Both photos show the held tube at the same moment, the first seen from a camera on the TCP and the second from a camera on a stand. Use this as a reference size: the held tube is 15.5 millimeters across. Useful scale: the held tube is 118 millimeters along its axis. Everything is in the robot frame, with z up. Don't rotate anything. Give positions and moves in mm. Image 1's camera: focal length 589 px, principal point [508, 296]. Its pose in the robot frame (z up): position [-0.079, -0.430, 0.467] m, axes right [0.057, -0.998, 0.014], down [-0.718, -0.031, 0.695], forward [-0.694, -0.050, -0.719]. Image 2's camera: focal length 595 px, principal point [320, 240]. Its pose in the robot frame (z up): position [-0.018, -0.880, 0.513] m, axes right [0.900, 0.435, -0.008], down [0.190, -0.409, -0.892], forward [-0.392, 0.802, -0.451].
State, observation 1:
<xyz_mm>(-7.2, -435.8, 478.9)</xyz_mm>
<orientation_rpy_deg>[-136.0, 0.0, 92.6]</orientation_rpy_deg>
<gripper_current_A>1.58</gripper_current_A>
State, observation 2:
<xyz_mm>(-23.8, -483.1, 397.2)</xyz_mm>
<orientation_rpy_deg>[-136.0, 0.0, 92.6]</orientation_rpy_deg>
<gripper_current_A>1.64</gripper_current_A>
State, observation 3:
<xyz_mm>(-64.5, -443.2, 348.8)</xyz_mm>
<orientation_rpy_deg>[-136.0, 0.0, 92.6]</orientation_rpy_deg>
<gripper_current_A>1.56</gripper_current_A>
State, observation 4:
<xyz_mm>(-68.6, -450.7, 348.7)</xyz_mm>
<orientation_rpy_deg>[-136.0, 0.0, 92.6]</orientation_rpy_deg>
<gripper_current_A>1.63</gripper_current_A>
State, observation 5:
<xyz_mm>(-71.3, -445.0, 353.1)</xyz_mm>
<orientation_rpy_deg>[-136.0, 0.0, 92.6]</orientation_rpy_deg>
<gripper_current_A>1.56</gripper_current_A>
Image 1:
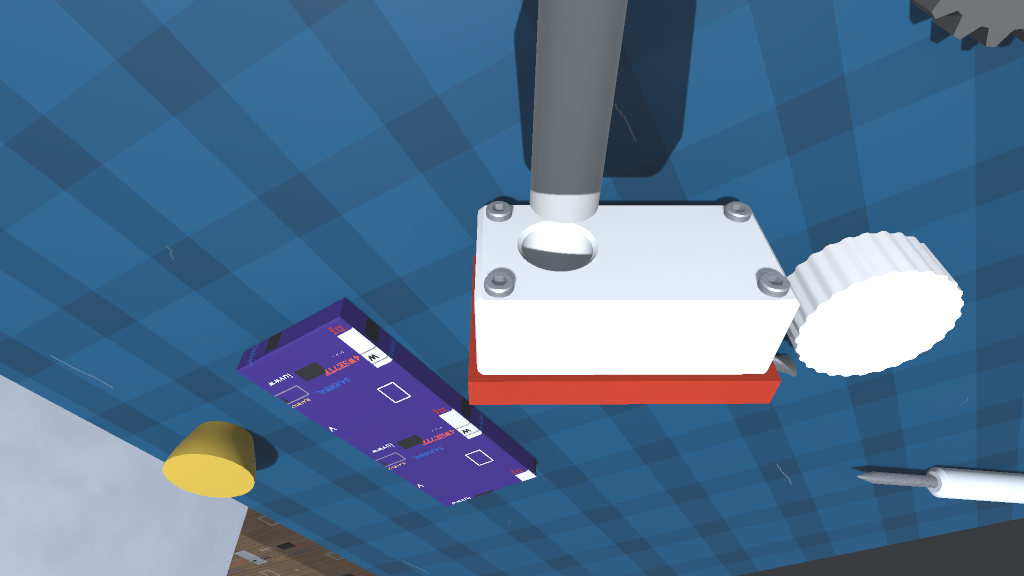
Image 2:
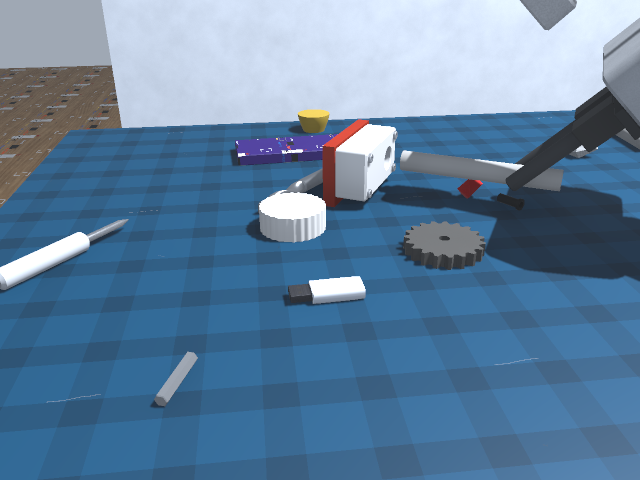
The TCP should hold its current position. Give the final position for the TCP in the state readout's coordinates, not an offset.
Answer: (-71.3, -445.0, 353.1)

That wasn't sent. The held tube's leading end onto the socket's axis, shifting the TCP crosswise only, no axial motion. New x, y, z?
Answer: (-71.3, -444.4, 353.2)

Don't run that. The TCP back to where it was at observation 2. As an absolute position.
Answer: (-23.8, -483.1, 397.2)

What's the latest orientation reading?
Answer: [-136.0, 0.0, 92.6]
